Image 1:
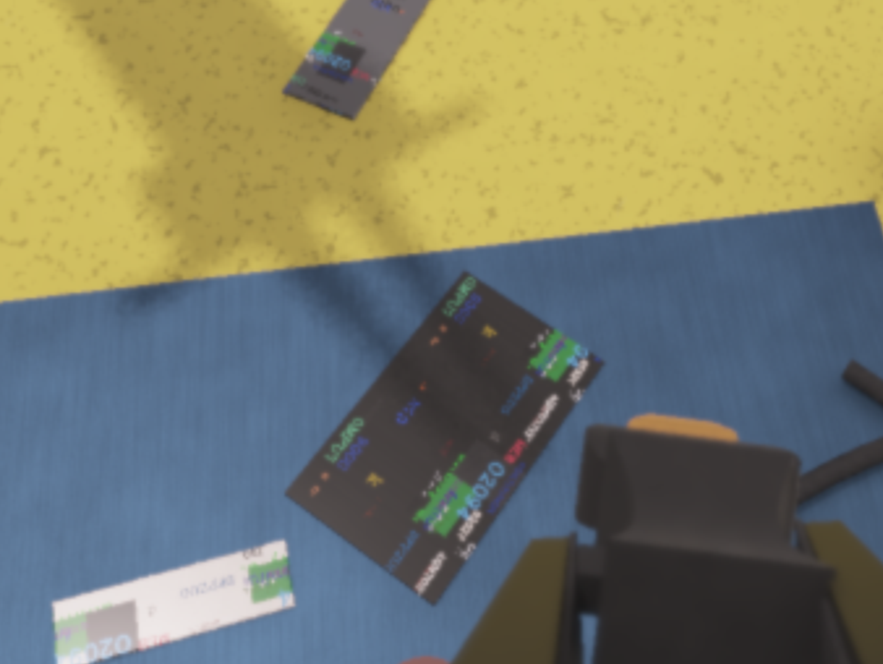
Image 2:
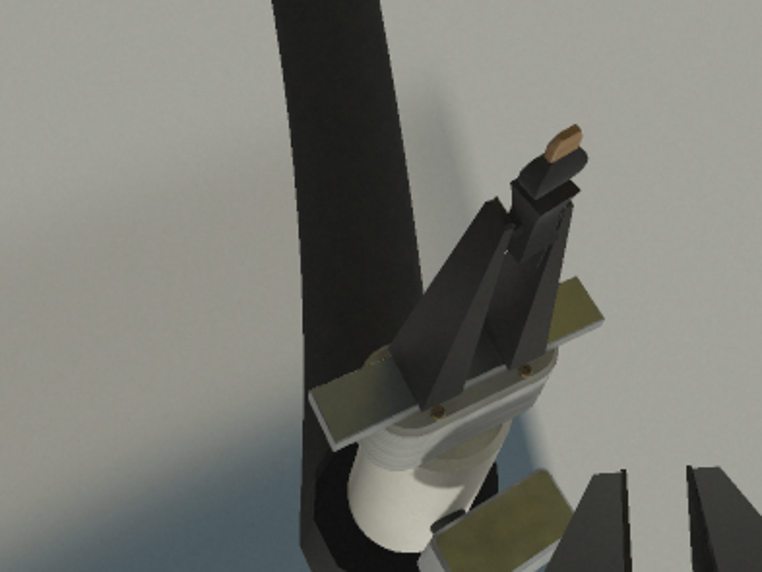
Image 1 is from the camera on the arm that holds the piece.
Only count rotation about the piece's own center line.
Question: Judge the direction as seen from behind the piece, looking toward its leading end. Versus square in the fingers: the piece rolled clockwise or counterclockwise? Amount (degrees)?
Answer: clockwise, 10.6 deg

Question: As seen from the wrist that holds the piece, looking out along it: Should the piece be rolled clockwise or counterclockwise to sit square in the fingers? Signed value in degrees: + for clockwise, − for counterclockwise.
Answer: -10.6

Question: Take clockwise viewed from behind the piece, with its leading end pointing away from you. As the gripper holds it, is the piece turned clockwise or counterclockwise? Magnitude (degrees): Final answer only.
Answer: clockwise, 10.6 deg
